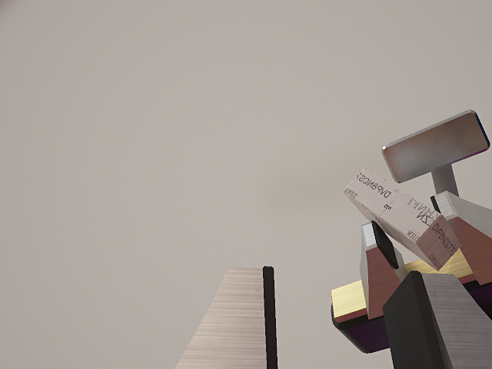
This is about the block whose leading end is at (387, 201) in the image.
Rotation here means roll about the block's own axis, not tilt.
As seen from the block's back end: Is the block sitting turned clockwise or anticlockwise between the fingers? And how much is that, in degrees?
31.2° clockwise
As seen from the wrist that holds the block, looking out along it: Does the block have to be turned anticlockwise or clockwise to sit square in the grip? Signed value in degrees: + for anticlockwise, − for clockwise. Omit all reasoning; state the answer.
+31.2
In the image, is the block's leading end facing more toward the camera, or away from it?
Toward
